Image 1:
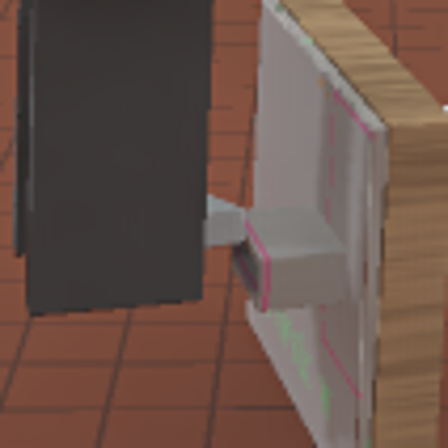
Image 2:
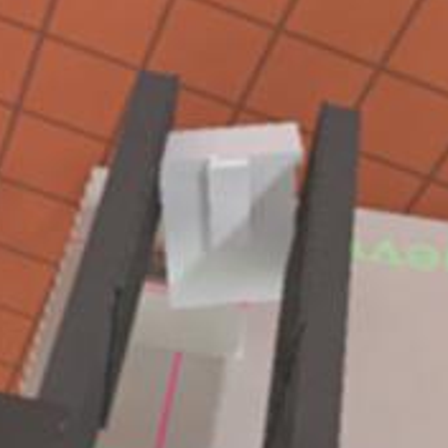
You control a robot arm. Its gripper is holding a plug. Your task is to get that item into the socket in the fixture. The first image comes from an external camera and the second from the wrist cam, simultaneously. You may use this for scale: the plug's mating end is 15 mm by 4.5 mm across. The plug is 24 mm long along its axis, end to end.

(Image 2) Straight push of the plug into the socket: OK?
Not yet. Tilt the plug's back end 7° to the right, pivoting on its tip. Roll it 13° clockwise, as seen from its back end. Shift the plug 6.3 mm to the left and 4.3 mm further from the camera. Then slide it straight in.

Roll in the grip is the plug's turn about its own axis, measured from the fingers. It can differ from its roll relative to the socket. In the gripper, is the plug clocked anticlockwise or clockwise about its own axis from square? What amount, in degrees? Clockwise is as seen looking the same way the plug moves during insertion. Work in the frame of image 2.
13° anticlockwise
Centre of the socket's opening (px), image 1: [244, 260]
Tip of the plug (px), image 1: [228, 217]
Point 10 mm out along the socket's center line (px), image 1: [170, 268]
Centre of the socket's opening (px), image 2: [183, 266]
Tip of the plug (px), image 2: [230, 291]
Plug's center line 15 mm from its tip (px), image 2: [227, 203]
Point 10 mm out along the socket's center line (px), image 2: [188, 210]
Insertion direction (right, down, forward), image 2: [-0.07, 0.76, 0.65]
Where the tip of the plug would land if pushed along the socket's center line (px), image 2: [229, 297]
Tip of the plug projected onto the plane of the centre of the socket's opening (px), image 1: [235, 216]

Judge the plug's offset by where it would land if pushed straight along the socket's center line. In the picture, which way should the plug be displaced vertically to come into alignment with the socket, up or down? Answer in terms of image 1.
Down

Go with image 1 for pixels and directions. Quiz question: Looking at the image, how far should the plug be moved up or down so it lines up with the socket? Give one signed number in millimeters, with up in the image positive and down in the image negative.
-6.1 mm
